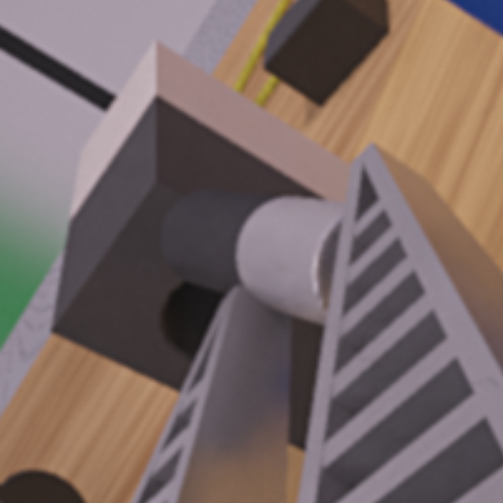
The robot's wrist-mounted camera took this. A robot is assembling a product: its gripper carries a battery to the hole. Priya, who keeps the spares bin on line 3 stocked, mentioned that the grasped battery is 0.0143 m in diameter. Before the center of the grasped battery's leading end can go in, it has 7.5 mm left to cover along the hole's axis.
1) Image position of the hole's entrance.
(215, 319)
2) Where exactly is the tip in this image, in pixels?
(206, 237)
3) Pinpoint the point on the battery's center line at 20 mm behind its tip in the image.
(260, 248)
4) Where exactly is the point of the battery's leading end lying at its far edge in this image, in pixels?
(216, 282)
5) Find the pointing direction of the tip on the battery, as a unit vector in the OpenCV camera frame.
[-0.52, -0.10, 0.85]
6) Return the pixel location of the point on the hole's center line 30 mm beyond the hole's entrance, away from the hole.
(227, 429)
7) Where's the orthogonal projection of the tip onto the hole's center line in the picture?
(218, 343)
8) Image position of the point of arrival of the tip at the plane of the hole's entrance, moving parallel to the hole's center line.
(204, 216)
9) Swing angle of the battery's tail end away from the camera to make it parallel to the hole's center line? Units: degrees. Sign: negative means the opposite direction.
+20
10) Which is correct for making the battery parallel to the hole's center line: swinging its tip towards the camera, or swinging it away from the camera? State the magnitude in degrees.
20° towards
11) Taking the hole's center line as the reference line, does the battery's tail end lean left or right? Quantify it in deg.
20° right
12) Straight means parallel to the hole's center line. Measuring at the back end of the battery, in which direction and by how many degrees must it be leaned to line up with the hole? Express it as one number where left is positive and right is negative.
+20°
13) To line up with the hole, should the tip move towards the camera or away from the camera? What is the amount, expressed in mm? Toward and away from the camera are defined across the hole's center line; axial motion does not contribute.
19.0 mm away
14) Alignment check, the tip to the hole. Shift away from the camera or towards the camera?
away
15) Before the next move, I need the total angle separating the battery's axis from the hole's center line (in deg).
28
